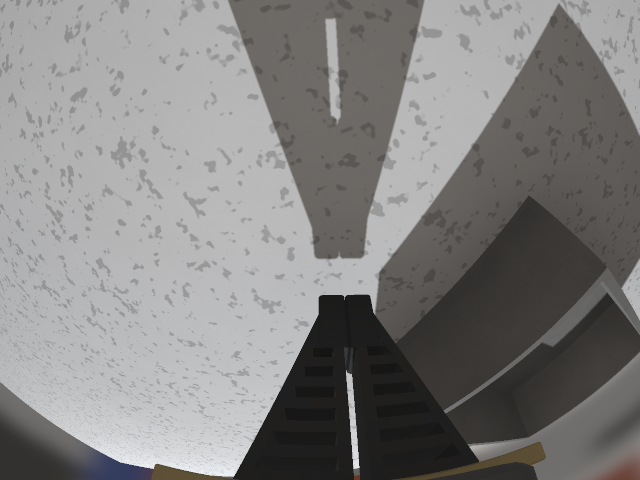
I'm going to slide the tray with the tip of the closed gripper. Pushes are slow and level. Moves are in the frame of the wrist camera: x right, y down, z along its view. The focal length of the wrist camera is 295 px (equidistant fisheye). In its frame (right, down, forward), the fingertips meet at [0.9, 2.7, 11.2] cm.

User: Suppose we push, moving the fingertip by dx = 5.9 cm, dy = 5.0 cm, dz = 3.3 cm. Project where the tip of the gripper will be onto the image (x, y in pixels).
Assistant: [440, 376]

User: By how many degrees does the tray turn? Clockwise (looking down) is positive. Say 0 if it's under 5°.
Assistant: -18

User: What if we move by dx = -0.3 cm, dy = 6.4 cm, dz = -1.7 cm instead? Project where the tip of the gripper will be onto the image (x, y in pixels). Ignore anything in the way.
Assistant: [334, 466]

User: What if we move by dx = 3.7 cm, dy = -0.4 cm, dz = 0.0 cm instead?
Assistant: [434, 297]

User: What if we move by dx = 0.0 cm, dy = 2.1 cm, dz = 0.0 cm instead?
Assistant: [342, 360]

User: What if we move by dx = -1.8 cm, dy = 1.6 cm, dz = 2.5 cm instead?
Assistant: [302, 329]

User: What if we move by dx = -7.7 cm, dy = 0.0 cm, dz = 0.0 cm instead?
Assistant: [161, 303]

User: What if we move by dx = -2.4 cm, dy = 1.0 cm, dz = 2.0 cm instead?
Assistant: [287, 320]

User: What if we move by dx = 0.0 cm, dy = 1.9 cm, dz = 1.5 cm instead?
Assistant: [340, 342]
